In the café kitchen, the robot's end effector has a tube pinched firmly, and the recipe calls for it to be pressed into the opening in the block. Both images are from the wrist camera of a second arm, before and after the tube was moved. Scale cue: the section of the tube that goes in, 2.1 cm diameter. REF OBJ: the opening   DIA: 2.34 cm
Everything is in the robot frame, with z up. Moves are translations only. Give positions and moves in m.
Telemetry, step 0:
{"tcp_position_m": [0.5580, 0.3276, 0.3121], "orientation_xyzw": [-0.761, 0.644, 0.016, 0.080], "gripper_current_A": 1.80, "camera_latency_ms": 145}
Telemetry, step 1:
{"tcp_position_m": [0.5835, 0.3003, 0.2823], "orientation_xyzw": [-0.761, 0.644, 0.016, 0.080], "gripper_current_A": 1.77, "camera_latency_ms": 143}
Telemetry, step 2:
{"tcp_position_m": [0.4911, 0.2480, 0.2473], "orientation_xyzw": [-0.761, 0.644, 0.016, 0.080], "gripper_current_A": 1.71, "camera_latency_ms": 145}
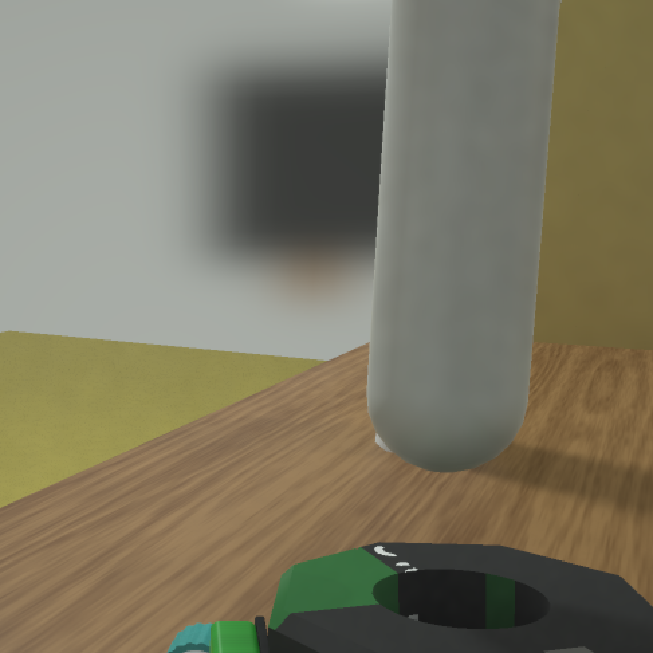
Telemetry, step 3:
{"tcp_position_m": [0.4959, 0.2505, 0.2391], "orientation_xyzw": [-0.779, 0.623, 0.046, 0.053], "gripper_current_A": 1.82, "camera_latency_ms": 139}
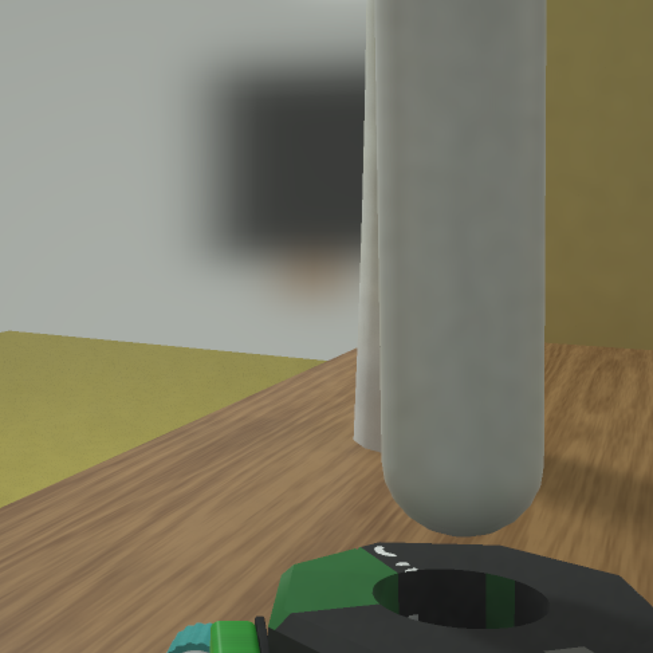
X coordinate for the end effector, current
0.4959 m
